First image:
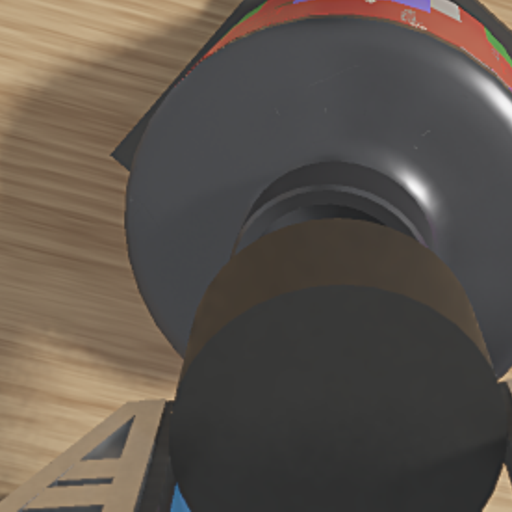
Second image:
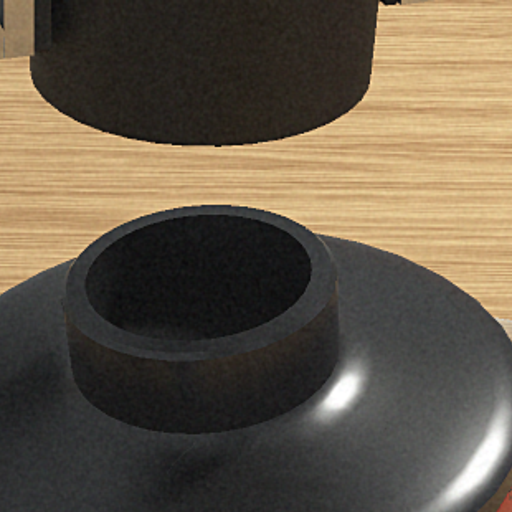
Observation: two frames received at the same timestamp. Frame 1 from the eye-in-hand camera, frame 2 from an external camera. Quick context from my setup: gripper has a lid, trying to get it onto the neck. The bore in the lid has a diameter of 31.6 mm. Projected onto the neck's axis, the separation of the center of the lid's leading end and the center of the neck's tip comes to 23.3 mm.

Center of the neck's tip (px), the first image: (330, 284)
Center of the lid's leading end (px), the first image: (334, 353)
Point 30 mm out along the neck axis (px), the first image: (304, 403)
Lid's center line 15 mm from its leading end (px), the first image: (338, 426)
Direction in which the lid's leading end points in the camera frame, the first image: [-0.03, -0.23, 0.97]
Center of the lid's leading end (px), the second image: (199, 70)
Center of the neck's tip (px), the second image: (197, 274)
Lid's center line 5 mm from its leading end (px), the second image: (201, 26)
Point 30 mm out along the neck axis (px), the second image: (175, 28)
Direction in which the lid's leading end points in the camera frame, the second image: [0.01, 0.79, 0.61]
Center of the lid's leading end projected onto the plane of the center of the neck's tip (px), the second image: (214, 256)
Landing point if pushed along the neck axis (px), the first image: (349, 269)
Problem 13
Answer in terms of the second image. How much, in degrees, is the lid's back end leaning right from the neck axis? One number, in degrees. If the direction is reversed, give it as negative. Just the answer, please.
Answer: 7
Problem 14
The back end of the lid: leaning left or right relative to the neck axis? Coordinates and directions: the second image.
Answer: Right
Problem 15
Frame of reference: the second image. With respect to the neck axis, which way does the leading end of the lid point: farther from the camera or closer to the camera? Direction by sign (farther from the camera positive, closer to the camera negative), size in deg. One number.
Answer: -3
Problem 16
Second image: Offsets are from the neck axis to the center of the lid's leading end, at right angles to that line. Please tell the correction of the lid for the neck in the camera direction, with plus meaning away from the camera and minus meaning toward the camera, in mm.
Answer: -3.4 mm
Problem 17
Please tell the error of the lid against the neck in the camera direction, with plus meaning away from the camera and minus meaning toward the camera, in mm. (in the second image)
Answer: +3.4 mm
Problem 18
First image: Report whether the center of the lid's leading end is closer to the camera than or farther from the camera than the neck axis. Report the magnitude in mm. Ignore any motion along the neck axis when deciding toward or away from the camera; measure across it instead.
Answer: Closer, 3.2 mm
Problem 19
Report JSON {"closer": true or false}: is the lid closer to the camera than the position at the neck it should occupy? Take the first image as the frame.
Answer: {"closer": true}
